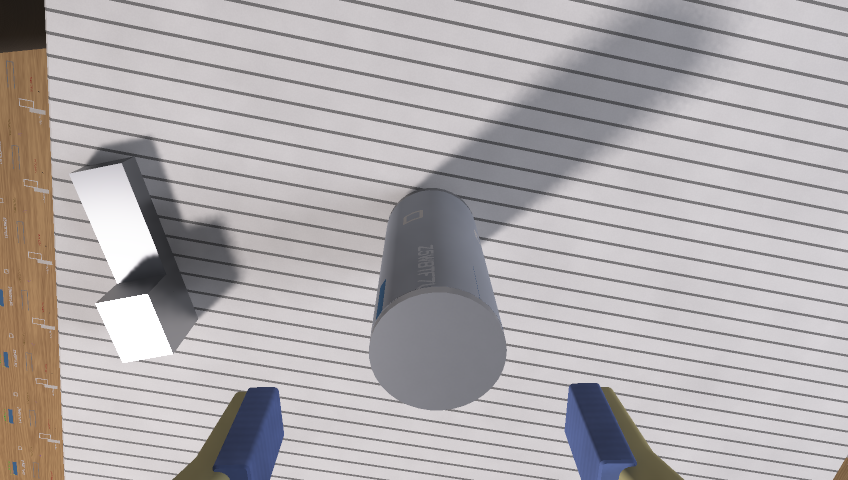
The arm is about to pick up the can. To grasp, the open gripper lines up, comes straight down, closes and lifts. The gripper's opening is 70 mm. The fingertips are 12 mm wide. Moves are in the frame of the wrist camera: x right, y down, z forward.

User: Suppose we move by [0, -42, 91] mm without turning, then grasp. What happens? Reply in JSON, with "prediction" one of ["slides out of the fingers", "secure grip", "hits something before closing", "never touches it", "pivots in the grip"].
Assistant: {"prediction": "never touches it"}

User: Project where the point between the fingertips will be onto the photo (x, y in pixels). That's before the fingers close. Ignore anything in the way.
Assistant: [423, 238]
